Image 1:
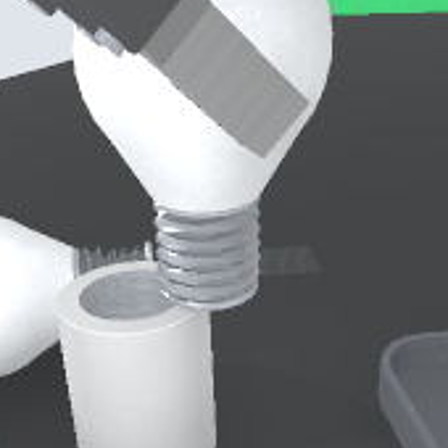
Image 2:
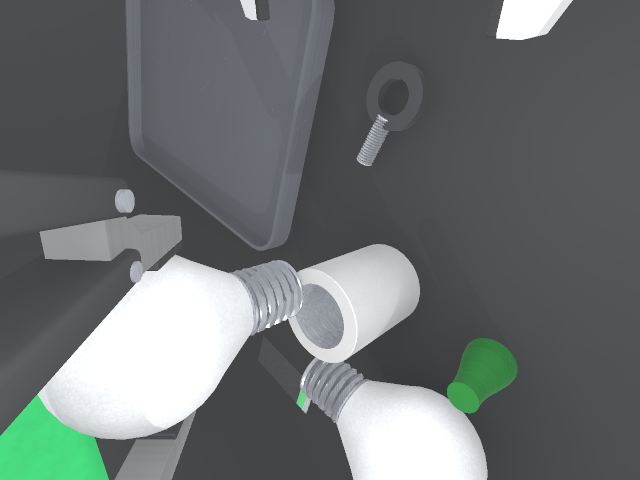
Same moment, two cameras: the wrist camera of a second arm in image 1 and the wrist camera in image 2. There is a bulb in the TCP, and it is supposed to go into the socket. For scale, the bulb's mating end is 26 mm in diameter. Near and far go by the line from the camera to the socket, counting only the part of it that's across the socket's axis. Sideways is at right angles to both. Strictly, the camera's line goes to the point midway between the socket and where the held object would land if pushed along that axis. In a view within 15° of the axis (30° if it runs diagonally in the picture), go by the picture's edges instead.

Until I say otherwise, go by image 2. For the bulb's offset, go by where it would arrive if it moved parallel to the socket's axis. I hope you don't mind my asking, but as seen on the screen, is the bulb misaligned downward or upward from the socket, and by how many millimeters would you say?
Upward, 16.2 mm

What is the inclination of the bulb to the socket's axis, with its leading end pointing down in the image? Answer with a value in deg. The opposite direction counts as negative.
1

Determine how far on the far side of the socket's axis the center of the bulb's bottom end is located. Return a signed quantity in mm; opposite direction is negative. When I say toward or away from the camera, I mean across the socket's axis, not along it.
11.7

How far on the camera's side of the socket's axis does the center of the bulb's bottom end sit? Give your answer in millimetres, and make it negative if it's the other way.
-11.7

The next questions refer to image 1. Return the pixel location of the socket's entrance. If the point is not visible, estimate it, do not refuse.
[131, 293]

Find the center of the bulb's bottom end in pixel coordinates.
[208, 287]

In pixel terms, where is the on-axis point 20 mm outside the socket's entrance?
[123, 222]

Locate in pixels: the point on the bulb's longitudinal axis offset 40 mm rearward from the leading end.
[203, 134]

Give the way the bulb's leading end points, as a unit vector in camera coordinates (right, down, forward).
[0.06, 0.89, 0.45]

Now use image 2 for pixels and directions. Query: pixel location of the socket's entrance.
[317, 316]

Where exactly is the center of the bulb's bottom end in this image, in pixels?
[284, 288]

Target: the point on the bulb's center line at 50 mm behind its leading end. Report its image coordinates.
[170, 328]

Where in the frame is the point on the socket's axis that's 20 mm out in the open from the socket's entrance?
[279, 335]

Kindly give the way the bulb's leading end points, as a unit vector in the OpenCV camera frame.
[0.69, -0.17, 0.71]

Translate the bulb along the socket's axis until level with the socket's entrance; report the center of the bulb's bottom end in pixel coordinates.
[286, 287]

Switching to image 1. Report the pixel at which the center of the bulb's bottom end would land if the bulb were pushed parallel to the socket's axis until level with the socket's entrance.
[208, 289]
